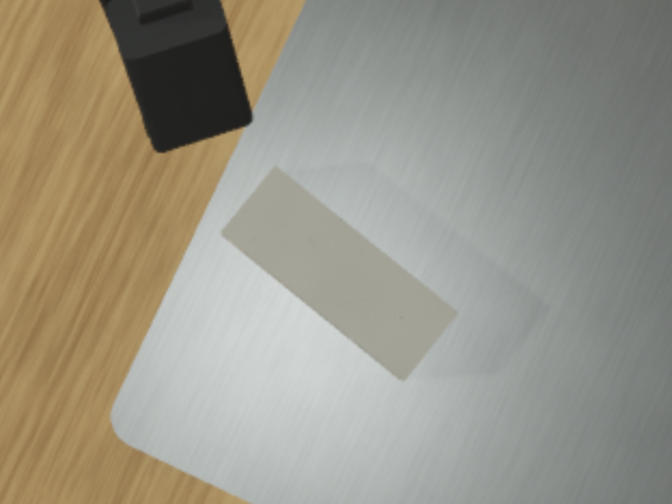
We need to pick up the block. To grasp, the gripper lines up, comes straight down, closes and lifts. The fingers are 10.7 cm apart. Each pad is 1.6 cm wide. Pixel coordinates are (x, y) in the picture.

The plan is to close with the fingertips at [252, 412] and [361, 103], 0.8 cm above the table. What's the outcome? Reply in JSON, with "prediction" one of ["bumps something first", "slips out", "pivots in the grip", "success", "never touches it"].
{"prediction": "success"}
